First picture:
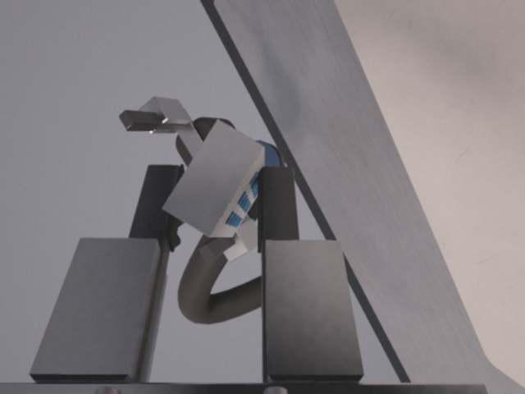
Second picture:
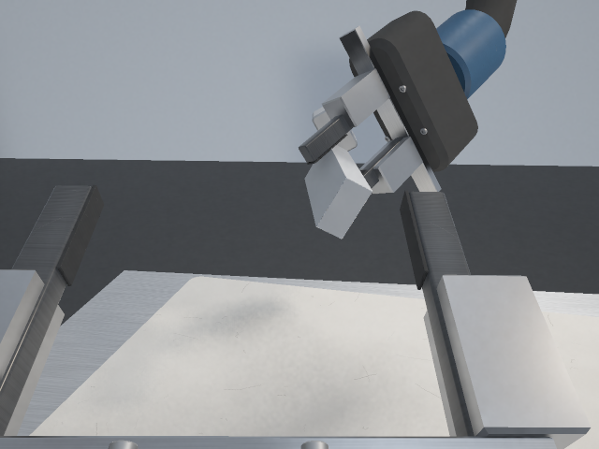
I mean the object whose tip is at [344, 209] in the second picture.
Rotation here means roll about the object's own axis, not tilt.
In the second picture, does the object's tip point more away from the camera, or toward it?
toward
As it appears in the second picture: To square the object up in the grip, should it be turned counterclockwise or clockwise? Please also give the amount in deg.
clockwise, 30°
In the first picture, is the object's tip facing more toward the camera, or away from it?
away
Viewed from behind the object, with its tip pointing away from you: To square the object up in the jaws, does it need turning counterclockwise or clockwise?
counterclockwise
